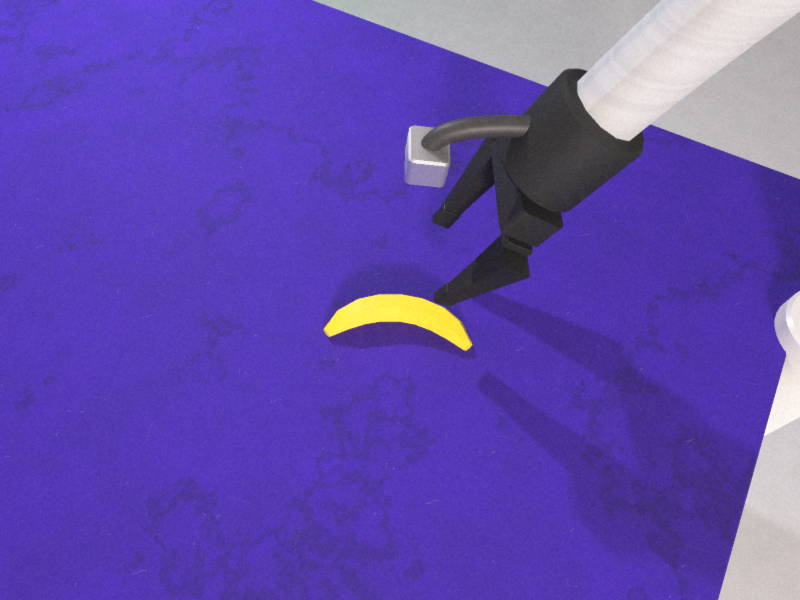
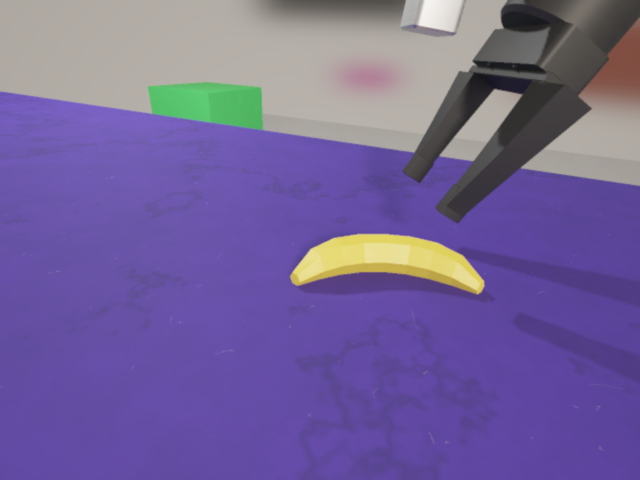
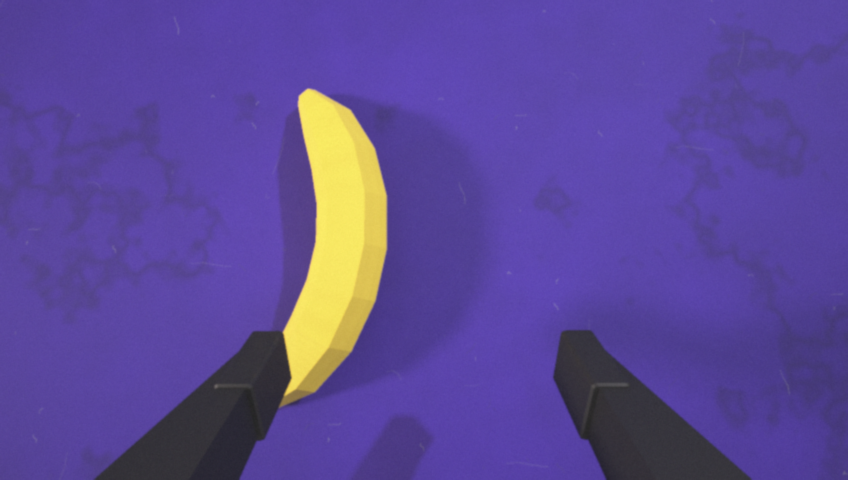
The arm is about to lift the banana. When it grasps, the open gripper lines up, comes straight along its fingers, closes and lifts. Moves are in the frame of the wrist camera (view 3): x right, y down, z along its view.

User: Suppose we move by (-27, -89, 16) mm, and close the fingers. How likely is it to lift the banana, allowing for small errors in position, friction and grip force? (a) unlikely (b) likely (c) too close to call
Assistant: a

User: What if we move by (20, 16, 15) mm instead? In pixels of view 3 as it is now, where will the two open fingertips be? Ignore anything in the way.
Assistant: (367, 389) and (600, 388)

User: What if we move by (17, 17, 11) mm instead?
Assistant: (357, 397) and (599, 397)
